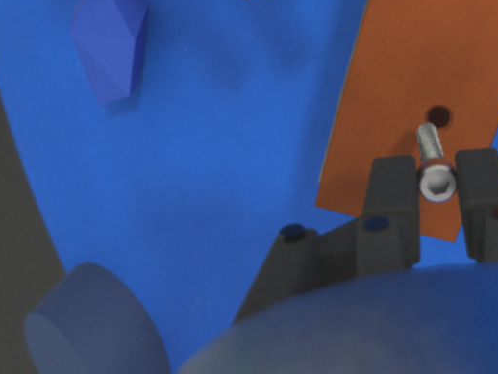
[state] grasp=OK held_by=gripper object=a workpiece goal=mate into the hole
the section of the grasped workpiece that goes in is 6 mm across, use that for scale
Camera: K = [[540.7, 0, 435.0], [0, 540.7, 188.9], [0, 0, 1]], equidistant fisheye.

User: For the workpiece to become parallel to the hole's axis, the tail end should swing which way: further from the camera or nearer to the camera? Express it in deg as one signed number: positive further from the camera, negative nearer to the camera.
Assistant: -1
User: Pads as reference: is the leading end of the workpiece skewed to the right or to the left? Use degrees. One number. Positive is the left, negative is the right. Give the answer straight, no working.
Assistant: 3
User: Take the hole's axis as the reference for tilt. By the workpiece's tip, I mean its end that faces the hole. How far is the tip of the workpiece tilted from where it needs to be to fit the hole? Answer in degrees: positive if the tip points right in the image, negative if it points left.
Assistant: -3°
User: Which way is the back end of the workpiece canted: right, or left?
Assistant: It's canted right.
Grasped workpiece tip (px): [426, 132]
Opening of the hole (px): [439, 118]
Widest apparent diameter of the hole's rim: 22 px
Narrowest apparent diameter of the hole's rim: 21 px
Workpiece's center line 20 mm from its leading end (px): [432, 157]
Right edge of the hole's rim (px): [450, 117]
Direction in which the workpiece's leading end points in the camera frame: [-0.08, -0.43, 0.90]
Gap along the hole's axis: 12 mm
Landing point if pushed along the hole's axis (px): [426, 120]
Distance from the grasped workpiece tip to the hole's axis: 4 mm
